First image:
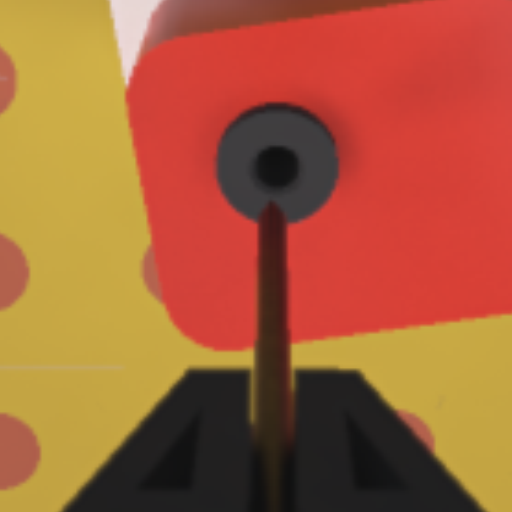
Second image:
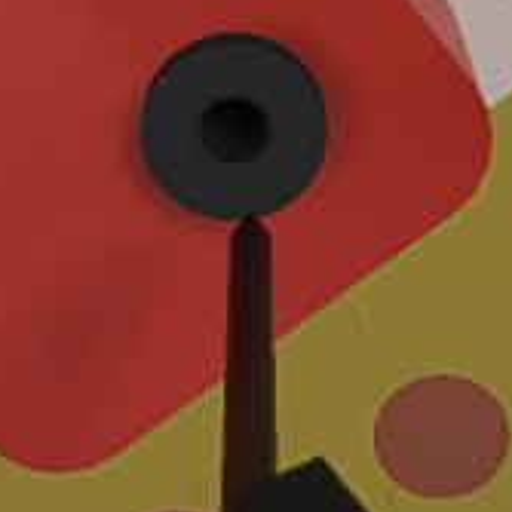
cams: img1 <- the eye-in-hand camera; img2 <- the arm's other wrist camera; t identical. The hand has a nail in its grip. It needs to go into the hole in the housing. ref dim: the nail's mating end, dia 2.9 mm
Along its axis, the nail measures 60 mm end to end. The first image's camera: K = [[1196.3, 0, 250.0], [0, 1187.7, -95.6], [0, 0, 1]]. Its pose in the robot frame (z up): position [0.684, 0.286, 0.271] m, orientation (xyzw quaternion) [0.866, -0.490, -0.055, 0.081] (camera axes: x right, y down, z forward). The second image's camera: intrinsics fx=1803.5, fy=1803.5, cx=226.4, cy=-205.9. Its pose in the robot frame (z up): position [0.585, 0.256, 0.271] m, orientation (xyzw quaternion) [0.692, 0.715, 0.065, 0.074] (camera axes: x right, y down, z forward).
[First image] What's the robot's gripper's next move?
Shift the nail 1.6 mm away from the viewer. Then slide it straight in.
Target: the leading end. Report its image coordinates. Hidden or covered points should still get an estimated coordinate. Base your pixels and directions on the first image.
(272, 201)
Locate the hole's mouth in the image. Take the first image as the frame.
(277, 169)
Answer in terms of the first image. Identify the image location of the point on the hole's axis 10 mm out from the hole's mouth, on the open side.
(277, 208)
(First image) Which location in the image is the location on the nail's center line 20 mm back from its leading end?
(272, 301)
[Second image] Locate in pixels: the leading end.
(251, 215)
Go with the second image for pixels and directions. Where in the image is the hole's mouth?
(234, 133)
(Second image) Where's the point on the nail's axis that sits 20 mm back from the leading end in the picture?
(250, 361)
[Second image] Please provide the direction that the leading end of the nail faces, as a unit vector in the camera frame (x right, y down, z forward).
[0.02, -0.20, 0.98]
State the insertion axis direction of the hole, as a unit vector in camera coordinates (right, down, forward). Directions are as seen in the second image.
[0.02, -0.20, 0.98]
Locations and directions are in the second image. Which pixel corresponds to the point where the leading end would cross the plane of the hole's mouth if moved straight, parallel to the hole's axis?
(251, 148)
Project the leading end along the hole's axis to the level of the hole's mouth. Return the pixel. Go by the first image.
(271, 155)
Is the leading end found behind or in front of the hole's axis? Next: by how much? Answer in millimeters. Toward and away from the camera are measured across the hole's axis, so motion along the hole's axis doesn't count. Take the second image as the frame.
Behind, 1.1 mm
